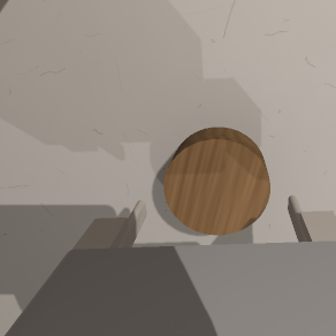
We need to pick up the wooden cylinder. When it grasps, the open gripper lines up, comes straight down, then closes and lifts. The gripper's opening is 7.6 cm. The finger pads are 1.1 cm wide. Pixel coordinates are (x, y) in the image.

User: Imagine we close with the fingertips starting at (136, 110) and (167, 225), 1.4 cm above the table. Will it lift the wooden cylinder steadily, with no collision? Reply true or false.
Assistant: false
